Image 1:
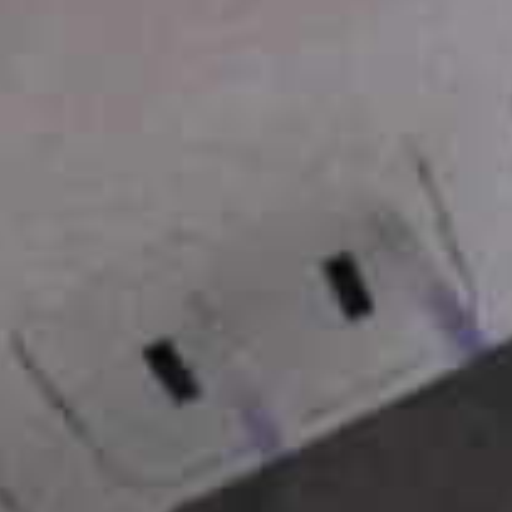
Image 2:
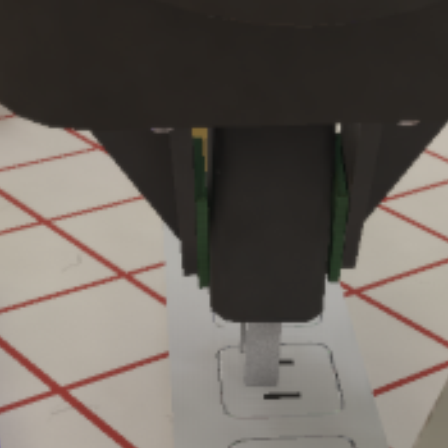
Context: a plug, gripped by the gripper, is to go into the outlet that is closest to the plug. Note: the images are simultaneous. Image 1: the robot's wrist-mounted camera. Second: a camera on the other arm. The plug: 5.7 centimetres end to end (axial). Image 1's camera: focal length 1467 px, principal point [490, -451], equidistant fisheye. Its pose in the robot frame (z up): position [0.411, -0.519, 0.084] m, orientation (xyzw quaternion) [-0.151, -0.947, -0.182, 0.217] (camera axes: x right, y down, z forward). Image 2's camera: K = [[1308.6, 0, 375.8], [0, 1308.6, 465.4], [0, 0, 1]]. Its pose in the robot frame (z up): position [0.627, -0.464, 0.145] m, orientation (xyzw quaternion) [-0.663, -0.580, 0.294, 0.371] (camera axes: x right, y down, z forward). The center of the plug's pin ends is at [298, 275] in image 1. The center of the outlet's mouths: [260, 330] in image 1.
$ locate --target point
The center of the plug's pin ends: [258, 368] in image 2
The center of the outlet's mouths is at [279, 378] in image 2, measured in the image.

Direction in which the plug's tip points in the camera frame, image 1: [-0.47, -0.32, 0.82]
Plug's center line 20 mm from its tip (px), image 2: [262, 272]
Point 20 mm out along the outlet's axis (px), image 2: [278, 282]
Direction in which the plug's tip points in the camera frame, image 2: [-0.09, 0.83, 0.55]
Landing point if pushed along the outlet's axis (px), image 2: [258, 369]
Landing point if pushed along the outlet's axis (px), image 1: [297, 272]
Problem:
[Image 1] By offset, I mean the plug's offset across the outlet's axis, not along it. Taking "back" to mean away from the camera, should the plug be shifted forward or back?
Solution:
back
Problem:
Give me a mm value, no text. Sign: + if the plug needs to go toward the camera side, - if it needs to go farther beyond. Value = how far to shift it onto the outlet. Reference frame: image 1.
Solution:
-4
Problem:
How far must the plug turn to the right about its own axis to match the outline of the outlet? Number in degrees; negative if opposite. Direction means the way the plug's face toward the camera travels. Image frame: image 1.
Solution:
0
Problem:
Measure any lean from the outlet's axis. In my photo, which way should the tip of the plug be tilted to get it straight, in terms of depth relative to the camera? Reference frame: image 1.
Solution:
Away from the camera
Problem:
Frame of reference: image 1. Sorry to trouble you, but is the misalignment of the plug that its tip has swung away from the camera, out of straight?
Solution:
No
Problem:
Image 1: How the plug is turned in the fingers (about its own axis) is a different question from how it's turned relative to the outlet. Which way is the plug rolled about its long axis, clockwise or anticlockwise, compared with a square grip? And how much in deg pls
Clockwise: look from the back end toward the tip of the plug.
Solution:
0 degrees
